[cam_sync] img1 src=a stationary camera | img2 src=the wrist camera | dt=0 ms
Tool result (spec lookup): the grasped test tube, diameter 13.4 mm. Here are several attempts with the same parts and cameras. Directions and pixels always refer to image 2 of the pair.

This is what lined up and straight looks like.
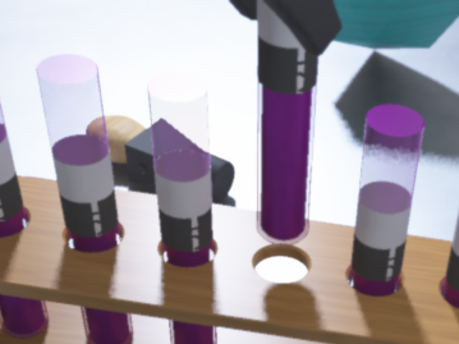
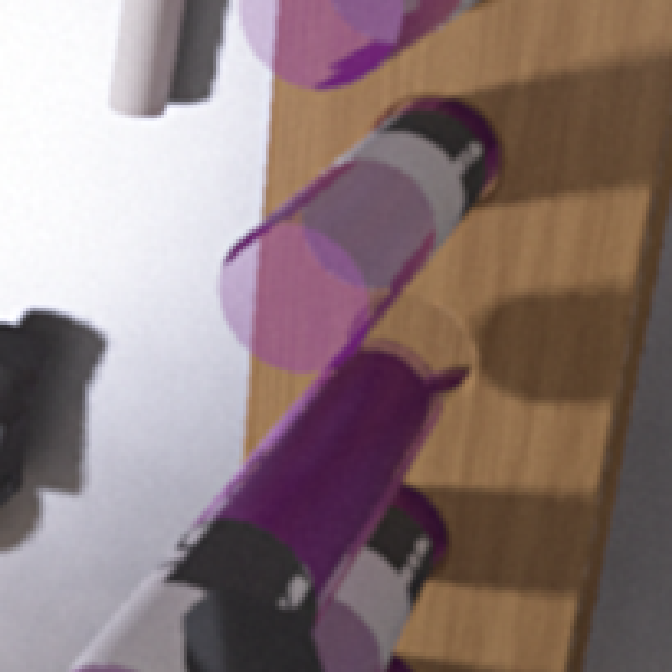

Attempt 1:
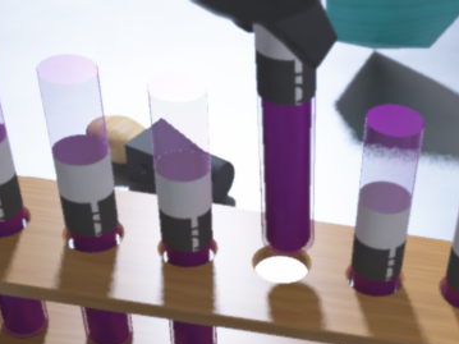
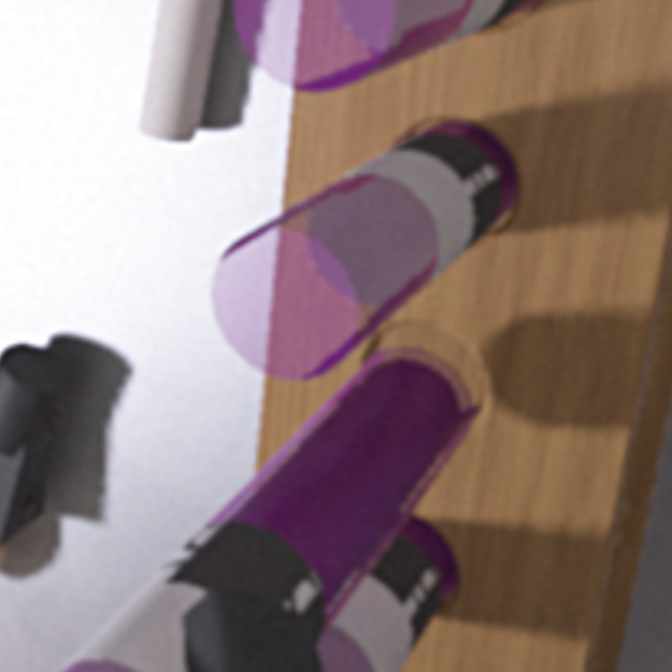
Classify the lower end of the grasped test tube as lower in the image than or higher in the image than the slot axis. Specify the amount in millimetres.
Higher, 1.7 mm
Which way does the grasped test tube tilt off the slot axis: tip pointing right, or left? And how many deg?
0°
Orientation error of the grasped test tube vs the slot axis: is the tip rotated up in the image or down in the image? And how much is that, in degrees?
Up, 2°
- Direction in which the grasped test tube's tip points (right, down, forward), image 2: [0.56, -0.25, 0.79]
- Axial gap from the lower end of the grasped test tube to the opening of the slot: 8.8 mm

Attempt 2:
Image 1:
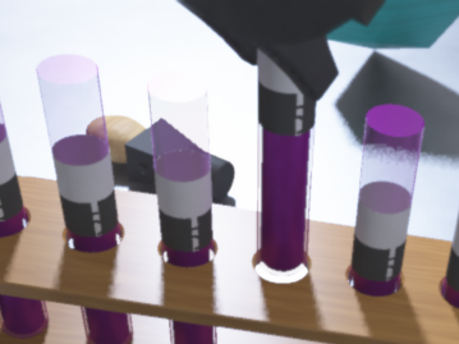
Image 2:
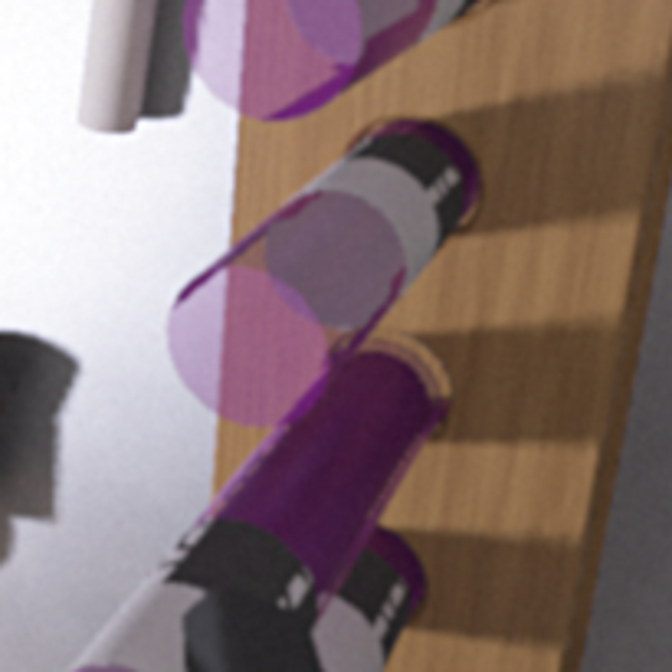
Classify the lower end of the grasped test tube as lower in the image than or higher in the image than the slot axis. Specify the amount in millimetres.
0.0 mm
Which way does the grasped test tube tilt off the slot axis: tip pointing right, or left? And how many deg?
0°
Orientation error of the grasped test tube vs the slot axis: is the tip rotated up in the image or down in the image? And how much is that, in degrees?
0°
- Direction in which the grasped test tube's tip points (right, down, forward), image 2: [0.50, -0.27, 0.82]
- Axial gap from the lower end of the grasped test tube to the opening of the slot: 0.2 mm
